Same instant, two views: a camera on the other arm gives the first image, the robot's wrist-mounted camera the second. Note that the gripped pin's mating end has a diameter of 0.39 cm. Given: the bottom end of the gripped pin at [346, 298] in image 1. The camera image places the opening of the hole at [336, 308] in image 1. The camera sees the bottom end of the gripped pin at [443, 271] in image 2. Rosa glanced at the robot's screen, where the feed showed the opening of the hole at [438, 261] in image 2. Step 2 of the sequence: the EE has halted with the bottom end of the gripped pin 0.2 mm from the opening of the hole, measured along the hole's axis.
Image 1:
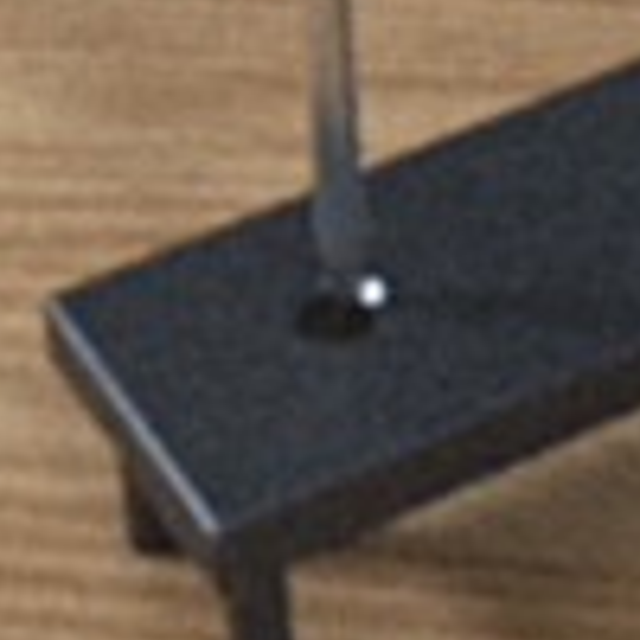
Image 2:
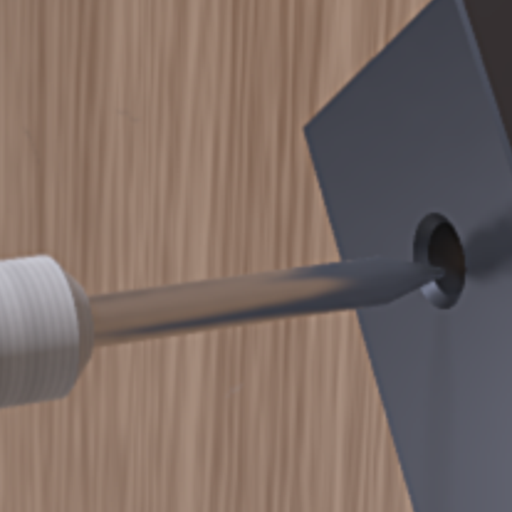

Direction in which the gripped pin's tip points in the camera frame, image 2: [0.86, -0.07, 0.51]
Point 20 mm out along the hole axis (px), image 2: [216, 292]
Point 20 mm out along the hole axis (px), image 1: [321, 92]

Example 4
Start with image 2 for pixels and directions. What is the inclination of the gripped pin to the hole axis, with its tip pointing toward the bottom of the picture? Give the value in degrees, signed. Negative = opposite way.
+0.2
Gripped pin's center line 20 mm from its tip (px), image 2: [221, 303]
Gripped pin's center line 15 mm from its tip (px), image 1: [334, 137]
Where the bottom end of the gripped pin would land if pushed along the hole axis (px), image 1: [346, 299]

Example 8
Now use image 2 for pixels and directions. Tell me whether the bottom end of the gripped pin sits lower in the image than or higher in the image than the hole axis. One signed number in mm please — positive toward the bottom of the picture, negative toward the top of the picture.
+1
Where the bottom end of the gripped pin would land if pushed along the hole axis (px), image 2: [445, 271]

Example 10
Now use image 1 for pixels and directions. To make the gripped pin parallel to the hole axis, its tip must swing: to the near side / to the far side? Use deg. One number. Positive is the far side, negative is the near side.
+0.2

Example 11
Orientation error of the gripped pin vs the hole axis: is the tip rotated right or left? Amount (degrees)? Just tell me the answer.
Right, 0.2°
